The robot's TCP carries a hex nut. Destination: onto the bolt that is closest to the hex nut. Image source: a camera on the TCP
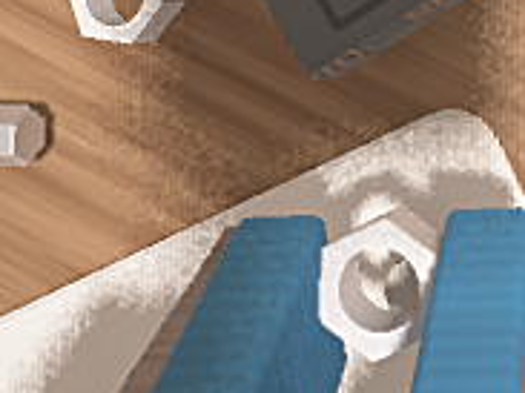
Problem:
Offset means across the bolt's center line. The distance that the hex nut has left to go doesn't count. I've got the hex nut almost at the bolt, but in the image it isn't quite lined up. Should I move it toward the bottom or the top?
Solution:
bottom
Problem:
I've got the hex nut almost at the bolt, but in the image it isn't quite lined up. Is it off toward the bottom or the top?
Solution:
top
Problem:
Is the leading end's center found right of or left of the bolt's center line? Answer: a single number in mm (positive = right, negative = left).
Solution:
2.2
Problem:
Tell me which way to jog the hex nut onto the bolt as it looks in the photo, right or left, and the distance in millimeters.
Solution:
Left, 2.2 millimeters
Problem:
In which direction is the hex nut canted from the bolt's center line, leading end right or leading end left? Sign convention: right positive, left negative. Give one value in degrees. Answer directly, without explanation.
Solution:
-0.4
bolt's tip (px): (413, 290)
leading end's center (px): (397, 271)
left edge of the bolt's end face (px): (383, 289)
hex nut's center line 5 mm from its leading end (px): (384, 284)
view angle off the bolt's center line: 22.4 degrees
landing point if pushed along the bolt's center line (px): (430, 237)
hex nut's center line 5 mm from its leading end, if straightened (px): (383, 284)
